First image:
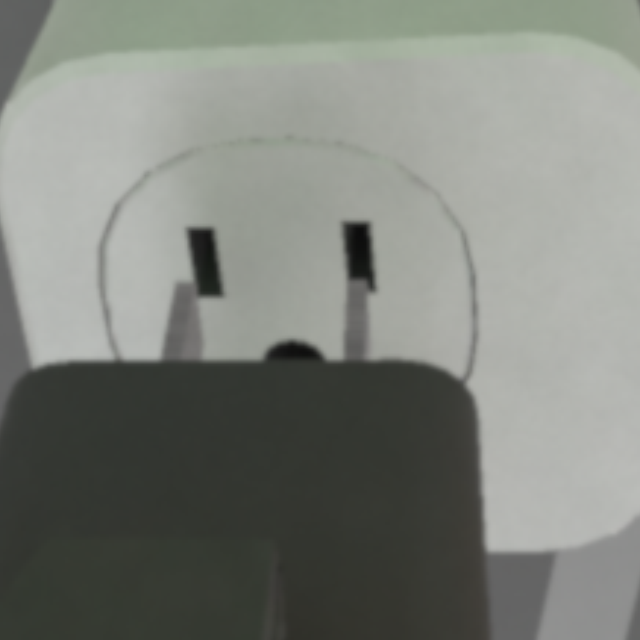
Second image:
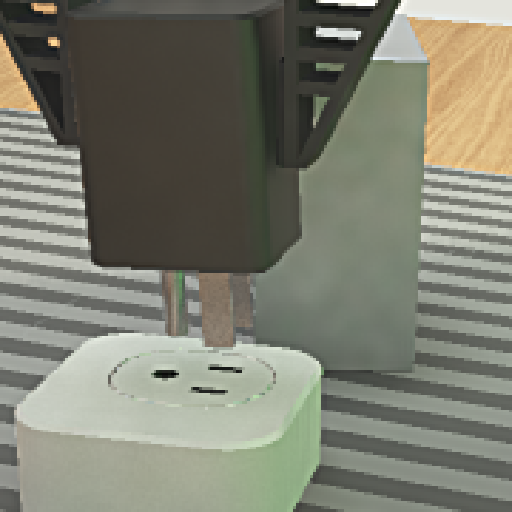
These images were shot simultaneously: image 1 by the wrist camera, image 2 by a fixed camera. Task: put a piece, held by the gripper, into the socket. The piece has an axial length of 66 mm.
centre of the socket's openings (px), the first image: [287, 310]
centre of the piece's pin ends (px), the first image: [279, 360]
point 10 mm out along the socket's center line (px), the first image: [278, 394]
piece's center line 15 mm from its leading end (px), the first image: [262, 521]
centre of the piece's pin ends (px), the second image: [205, 335]
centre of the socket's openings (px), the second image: [192, 377]
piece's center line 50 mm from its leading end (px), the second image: [186, 87]
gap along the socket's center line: 9.4 mm
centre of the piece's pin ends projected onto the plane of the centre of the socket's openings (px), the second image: [205, 379]
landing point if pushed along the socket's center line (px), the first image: [288, 282]
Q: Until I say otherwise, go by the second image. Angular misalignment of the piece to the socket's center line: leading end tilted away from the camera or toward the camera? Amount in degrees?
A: toward, 1.2°
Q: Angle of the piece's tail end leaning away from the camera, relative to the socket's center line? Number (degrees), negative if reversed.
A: 1.2
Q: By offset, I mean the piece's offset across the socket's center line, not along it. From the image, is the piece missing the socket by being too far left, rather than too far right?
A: No
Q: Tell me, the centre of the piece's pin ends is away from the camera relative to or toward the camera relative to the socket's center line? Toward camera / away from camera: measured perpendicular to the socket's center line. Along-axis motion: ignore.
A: toward
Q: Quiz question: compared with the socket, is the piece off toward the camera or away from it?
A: Toward it
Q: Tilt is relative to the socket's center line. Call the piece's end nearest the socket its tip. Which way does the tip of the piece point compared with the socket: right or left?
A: Right
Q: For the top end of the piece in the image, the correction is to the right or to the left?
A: right
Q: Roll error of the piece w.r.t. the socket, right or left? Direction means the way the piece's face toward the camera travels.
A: left
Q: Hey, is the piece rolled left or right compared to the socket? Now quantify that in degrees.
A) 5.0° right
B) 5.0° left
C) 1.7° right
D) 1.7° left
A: D
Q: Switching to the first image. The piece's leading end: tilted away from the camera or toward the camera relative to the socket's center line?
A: toward
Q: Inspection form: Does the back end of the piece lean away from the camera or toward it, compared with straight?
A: The back end leans 3.8° away from the camera.
